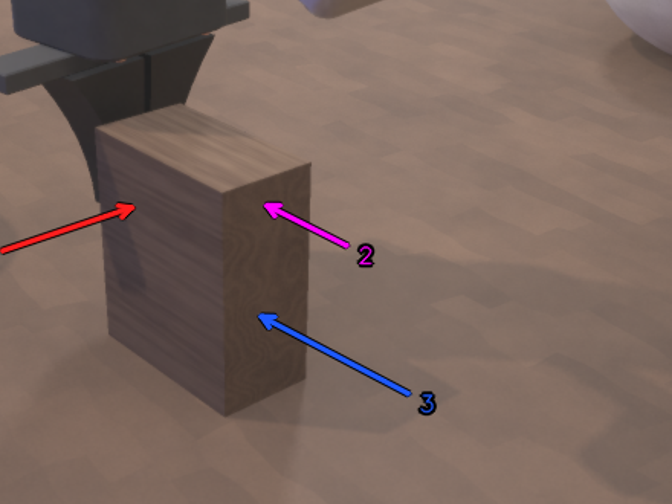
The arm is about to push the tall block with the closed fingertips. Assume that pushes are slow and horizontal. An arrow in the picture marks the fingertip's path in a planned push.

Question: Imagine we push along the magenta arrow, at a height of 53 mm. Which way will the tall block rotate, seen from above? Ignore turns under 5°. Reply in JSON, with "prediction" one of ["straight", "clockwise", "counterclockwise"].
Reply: {"prediction": "counterclockwise"}
